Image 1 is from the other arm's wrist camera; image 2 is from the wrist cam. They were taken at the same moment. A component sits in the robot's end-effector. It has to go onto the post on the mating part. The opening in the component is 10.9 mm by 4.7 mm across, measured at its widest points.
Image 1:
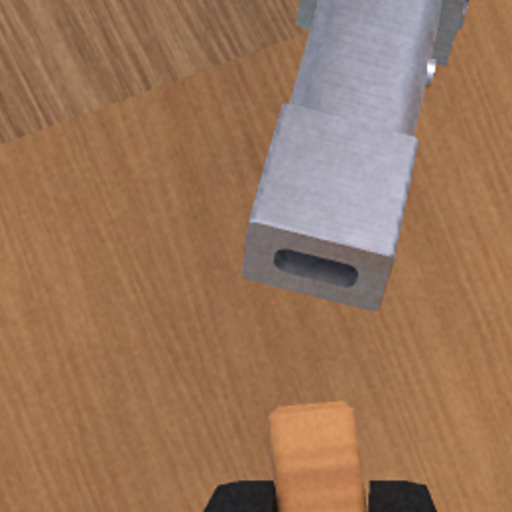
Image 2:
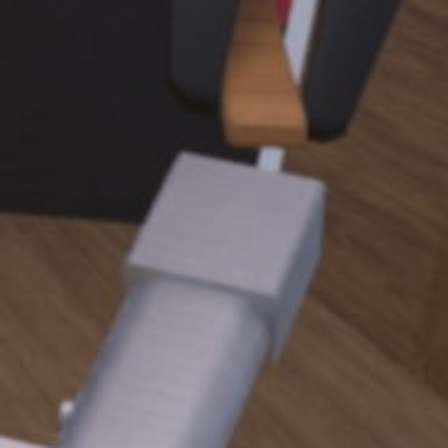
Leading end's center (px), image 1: (316,268)
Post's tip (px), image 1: (309,406)
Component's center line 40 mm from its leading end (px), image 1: (368,53)
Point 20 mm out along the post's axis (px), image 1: (289,251)
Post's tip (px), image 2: (267,134)
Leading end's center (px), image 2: (250,206)
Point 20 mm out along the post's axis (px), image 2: (280,194)
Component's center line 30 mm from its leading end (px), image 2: (172,375)
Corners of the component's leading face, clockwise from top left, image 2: (178,150), (326,180), (319,261), (179,231)
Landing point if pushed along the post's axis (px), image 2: (240,151)
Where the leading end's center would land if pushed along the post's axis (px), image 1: (334,408)
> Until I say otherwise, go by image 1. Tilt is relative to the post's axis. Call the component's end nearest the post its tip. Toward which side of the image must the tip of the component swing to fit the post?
Right
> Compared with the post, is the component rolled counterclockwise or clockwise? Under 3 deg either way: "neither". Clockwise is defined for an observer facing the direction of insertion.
neither
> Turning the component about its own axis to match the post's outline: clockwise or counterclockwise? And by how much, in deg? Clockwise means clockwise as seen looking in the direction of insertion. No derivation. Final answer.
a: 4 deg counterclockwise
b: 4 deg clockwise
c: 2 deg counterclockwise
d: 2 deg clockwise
d
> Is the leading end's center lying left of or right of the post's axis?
Right
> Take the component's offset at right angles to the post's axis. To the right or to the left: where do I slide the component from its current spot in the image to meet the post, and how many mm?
To the left, 3.0 mm
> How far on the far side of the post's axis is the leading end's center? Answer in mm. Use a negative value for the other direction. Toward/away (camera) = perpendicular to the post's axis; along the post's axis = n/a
2.8
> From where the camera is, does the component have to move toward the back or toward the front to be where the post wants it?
front
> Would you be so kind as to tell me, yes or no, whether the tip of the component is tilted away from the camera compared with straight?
No
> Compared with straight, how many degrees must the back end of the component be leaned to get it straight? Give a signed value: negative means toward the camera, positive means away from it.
-21°
